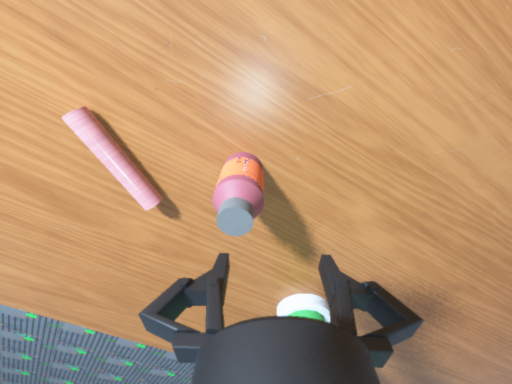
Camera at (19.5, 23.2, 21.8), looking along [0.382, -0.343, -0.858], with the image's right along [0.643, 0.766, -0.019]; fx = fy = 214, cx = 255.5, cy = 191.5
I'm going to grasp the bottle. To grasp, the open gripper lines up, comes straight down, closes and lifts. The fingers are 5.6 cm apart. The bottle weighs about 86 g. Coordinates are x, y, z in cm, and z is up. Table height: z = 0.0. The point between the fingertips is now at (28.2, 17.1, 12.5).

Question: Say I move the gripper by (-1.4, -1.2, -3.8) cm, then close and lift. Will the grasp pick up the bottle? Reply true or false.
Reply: true
